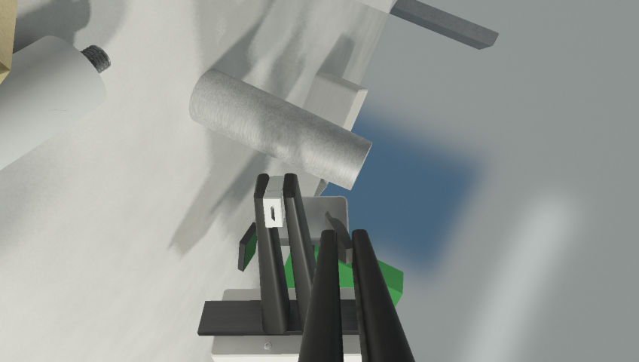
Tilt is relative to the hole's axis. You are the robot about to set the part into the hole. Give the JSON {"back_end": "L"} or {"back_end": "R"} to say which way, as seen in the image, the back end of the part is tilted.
{"back_end": "R"}
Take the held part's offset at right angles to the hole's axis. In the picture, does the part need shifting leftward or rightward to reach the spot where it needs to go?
It needs shifting leftward.
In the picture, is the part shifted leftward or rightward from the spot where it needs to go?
It's shifted rightward.
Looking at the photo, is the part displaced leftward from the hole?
No
